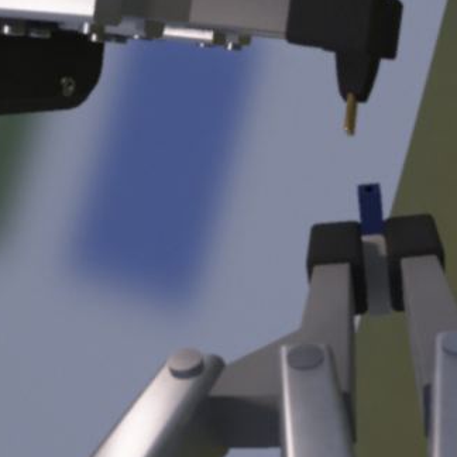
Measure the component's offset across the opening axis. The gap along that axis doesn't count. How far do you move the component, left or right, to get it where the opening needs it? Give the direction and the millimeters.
2.5 mm right
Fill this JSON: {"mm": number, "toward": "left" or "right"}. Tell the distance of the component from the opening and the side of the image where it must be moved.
{"mm": 2.5, "toward": "right"}
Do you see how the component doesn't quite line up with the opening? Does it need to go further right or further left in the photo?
It needs to go further right.
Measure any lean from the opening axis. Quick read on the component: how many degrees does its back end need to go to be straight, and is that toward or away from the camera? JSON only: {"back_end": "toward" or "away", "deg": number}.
{"back_end": "toward", "deg": 26}
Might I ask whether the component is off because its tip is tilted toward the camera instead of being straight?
Yes
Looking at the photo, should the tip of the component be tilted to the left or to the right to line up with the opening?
To the right.
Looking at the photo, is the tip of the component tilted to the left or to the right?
To the left.
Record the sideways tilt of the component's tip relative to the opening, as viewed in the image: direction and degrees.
Left, 11°
